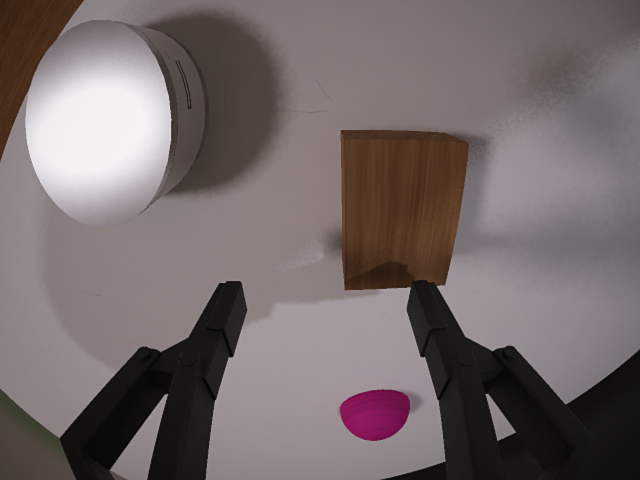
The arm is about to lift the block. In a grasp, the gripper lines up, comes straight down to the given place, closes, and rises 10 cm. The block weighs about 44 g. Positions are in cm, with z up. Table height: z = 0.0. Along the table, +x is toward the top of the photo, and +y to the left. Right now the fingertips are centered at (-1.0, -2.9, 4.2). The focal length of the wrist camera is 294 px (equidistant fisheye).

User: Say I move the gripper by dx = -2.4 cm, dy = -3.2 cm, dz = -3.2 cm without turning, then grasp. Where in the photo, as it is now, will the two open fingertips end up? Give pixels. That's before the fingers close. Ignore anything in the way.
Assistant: (329, 294) and (444, 290)

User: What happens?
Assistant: The fingers miss it, and close on air.
